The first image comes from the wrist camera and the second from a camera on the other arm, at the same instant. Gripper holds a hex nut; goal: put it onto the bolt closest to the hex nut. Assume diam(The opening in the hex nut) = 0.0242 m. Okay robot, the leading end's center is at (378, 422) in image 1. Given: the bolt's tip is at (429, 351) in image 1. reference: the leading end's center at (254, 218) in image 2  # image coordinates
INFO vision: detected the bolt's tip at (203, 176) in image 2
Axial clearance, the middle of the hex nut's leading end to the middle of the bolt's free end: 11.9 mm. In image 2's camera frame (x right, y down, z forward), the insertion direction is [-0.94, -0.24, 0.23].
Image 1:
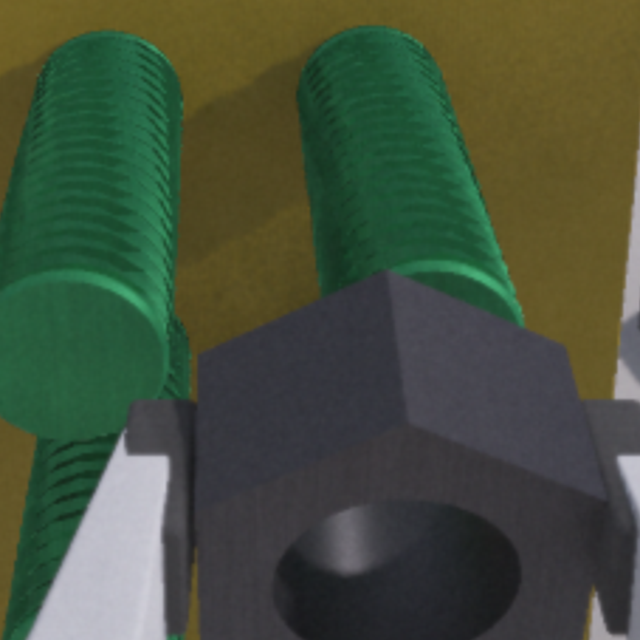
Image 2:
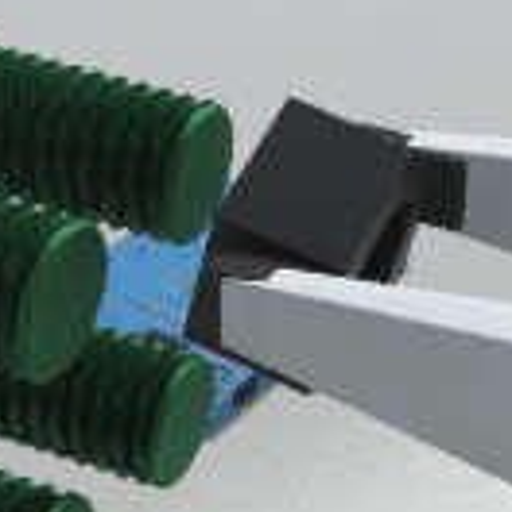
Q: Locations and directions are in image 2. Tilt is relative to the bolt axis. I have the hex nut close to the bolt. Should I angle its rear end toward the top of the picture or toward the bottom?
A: Top

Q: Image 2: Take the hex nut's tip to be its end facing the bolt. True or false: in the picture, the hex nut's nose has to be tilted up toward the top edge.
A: False

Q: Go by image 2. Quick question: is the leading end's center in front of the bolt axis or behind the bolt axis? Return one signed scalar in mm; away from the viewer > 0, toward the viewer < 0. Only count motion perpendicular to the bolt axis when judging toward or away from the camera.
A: -5.9

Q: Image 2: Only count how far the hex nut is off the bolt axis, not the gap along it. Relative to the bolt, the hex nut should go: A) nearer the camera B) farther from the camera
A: B

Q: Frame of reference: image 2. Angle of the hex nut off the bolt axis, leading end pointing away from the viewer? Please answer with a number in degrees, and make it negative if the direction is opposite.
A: -4.7

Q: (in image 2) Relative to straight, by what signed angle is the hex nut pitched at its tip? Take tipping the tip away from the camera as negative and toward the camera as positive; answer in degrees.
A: +4.7°
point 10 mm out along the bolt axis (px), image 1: (441, 405)
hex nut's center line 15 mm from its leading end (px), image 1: (391, 538)
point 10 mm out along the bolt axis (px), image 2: (262, 192)
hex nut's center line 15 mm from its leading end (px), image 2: (343, 258)
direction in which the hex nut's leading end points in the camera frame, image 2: [-0.90, -0.39, 0.16]
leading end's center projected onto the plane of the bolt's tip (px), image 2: (182, 198)
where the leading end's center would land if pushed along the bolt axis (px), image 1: (367, 357)
